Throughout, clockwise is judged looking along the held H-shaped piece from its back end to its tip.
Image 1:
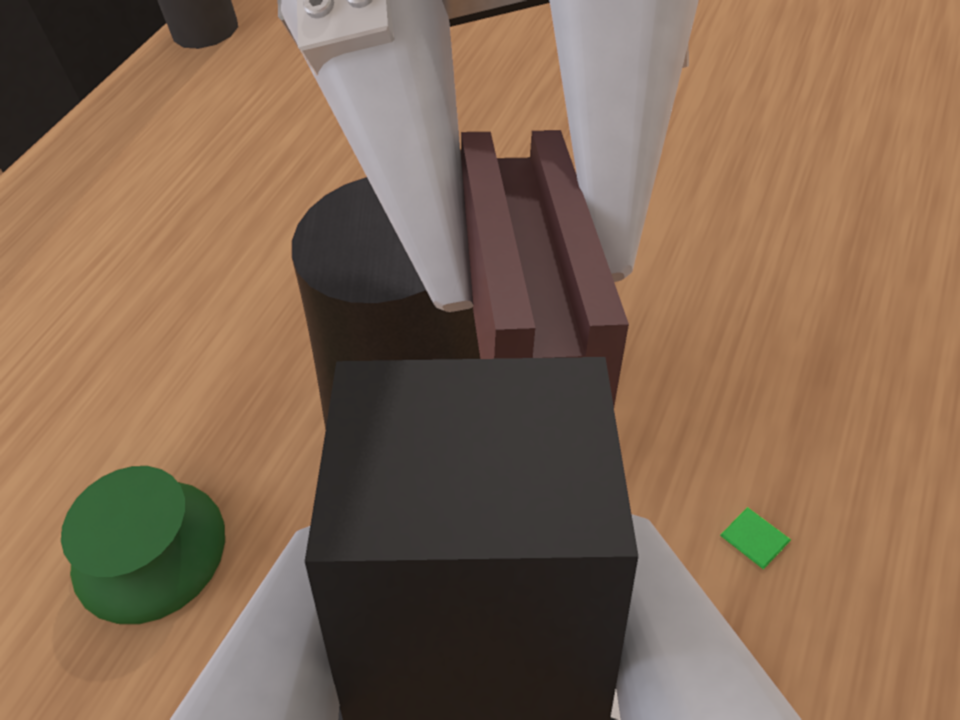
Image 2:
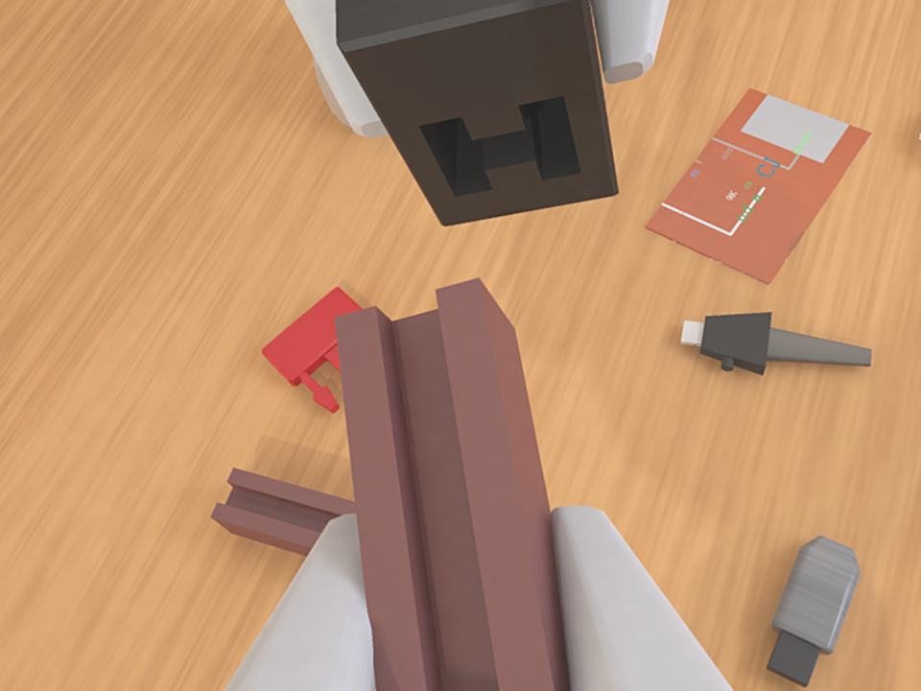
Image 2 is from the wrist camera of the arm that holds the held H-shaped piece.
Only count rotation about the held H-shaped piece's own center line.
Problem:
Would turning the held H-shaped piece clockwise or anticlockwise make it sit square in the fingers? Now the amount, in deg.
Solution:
16 degrees clockwise
